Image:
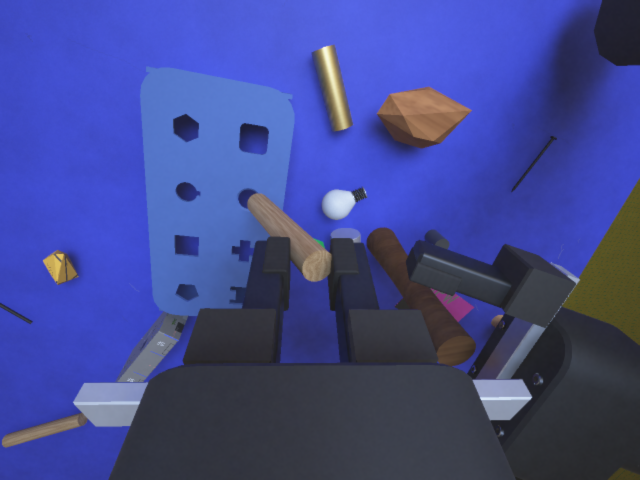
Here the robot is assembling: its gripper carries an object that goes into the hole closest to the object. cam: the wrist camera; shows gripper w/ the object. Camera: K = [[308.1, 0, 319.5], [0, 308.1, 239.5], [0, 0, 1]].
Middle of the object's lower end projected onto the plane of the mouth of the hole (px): [260, 188]
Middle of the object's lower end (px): [258, 204]
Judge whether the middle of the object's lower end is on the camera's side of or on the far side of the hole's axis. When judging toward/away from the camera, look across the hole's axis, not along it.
Camera's side
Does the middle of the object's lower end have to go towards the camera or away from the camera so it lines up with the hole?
Away
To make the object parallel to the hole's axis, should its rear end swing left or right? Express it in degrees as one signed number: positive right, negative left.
-18
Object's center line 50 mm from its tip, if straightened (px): [253, 236]
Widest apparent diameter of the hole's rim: 22 px
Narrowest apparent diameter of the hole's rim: 20 px
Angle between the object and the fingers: 27°
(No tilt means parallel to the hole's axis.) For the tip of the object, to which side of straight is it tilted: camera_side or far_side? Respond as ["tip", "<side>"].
["tip", "far_side"]
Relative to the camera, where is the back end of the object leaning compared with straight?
Toward the camera
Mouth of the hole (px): [248, 199]
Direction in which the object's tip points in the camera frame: [-0.44, -0.38, 0.82]
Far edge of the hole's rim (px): [246, 209]
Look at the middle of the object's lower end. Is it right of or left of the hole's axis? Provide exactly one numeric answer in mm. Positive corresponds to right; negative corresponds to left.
7
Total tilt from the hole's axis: 19°
